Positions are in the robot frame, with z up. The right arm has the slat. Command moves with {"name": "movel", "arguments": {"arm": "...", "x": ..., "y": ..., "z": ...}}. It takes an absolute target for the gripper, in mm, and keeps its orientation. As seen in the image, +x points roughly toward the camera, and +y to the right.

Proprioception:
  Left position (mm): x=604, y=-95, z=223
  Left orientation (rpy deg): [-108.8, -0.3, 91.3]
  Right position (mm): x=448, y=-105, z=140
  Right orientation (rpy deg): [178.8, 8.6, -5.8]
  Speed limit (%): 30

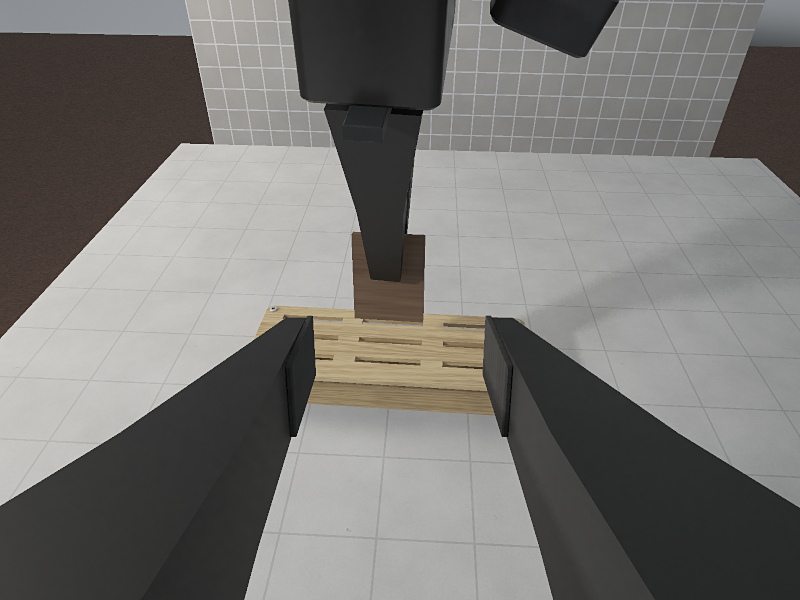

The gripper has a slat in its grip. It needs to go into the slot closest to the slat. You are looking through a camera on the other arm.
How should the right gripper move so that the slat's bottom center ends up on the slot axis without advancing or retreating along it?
{"name": "movel", "arguments": {"arm": "right", "x": 450, "y": -106, "z": 140}}

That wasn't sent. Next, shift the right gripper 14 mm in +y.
{"name": "movel", "arguments": {"arm": "right", "x": 448, "y": -91, "z": 140}}
